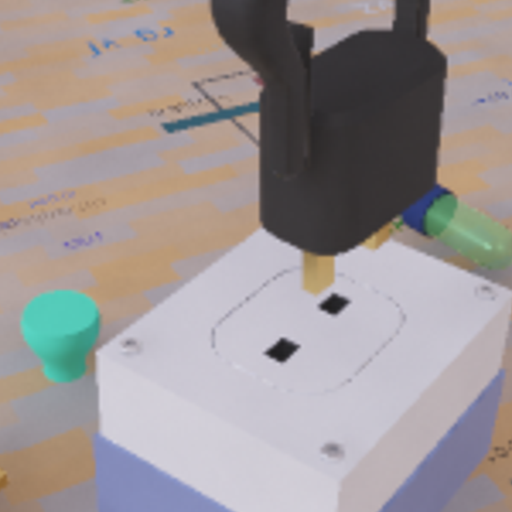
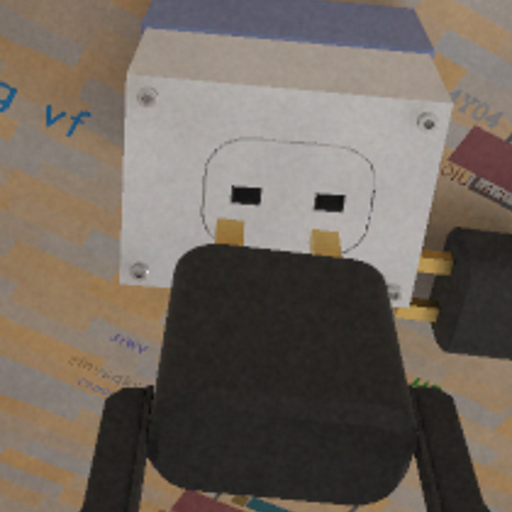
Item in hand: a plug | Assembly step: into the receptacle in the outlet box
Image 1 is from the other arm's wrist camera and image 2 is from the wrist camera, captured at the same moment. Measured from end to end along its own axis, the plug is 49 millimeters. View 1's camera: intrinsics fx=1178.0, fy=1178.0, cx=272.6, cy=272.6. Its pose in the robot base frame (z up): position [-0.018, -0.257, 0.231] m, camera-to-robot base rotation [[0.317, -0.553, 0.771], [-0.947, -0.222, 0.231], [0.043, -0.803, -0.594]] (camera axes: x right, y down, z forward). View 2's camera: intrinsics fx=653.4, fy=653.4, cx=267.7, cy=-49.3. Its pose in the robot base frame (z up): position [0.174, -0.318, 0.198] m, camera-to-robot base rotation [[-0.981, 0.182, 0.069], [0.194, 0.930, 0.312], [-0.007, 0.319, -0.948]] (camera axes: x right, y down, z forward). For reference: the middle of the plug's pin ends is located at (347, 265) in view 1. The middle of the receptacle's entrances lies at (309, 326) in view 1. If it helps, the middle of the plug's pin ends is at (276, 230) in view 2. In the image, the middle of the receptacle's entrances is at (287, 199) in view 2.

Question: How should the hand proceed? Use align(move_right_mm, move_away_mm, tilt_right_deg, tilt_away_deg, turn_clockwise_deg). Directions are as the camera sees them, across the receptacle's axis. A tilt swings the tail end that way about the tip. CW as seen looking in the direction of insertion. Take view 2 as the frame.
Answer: align(2.8, 6.9, -1, -2, -3)

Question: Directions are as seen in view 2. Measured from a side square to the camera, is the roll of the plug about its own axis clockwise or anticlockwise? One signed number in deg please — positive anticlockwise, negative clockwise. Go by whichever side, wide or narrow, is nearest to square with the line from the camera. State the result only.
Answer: -10

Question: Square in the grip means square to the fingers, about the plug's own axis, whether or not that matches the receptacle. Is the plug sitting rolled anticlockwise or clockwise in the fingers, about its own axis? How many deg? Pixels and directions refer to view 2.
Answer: 7° clockwise

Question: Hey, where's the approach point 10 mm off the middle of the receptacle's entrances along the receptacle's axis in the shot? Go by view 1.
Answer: (311, 293)

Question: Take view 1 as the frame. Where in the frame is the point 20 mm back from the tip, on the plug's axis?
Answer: (350, 190)

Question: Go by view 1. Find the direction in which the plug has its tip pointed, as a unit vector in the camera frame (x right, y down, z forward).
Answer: [0.00, 0.81, 0.59]

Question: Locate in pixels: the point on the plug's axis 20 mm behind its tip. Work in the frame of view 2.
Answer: (278, 304)

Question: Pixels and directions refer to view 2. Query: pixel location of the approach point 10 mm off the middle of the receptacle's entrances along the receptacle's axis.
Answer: (288, 226)

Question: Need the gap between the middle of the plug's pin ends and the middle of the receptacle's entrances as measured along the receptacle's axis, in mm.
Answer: 18.8

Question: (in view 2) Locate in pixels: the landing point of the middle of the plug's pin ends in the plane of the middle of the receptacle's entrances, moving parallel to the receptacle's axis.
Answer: (276, 177)

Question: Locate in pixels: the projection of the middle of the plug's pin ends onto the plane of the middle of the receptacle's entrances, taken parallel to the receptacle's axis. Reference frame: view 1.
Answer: (340, 329)
